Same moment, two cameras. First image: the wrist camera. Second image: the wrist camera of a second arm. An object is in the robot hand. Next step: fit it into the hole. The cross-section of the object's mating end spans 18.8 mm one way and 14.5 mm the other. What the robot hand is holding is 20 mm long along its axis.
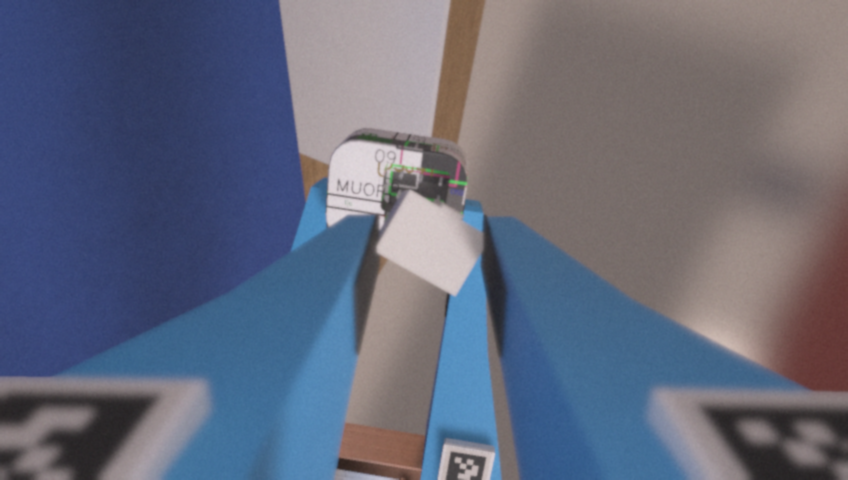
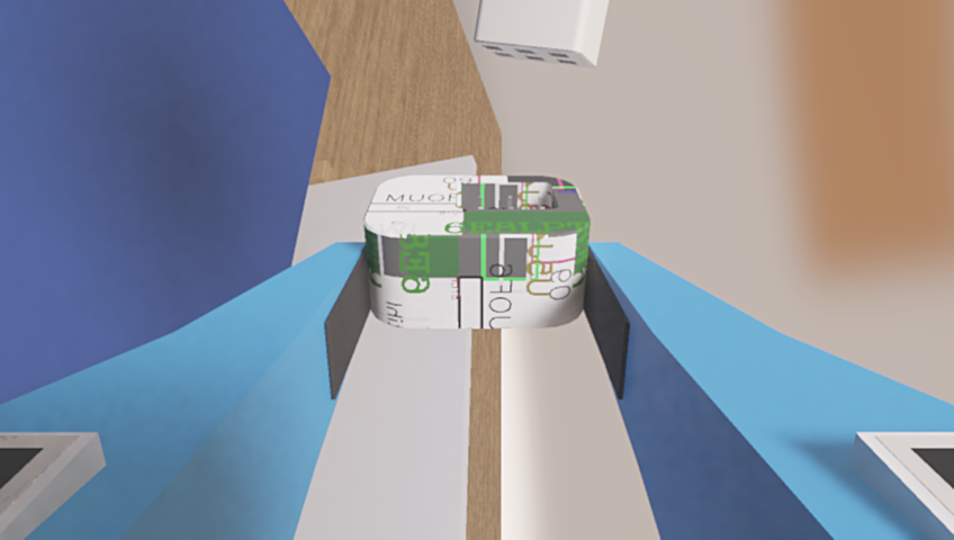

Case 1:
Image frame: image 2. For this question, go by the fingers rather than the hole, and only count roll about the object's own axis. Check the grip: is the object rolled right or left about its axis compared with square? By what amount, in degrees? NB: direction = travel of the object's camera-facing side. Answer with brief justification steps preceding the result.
Across its leading end, its midline runs from [486, 50] to [588, 61]
Square in the fingers, that would run from [483, 45] to [587, 65]
So it's rolled about 30° left
Answer: 30° left
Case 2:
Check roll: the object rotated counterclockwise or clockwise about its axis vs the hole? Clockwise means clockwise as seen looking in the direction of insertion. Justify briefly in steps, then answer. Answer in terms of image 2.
Across its leading end, its midline runs from [486, 50] to [588, 61]
Matched to the hole, that would run from [482, 46] to [588, 65]
So it's rolled about 23° clockwise
Answer: clockwise
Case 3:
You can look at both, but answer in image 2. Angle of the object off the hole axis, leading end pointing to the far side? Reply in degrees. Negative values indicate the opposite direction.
-16
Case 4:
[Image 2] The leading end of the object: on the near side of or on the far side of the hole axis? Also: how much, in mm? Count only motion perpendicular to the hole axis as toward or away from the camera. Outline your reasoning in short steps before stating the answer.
Image 2: leading end at [535, 55], hole at [505, 195]
Image 1: leading end at [421, 231], hole at [414, 191]
Let g be the gap along the axis, d the offset away from image 2's camera, and s the offset to the right in image 2
s ≈ 4.8 mm
In image 2 it looks 24.2 mm out along the axis: 0.94 g + 0.34 d - 0.01 s = 24.2
In image 1 it looks 8.9 mm out along the axis: 0.31 g - 0.94 d - 0.1 s = 8.9
Solving: g = 26.3 mm, d = -1.3 mm
Answer: 1.3 mm to the near side
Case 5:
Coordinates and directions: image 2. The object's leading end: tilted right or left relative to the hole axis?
left
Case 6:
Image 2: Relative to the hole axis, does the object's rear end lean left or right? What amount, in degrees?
8° right
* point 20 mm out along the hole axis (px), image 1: [407, 214]
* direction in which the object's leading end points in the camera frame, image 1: [-0.12, -0.14, 0.98]
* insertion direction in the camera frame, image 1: [0.08, -0.38, 0.92]
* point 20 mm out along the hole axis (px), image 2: [507, 90]
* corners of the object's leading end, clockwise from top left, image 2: [470, 41], [579, 52], [596, 69], [499, 57]
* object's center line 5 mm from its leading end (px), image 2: [541, 25]
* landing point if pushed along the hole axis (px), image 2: [530, 198]
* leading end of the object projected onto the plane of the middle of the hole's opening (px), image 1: [429, 199]
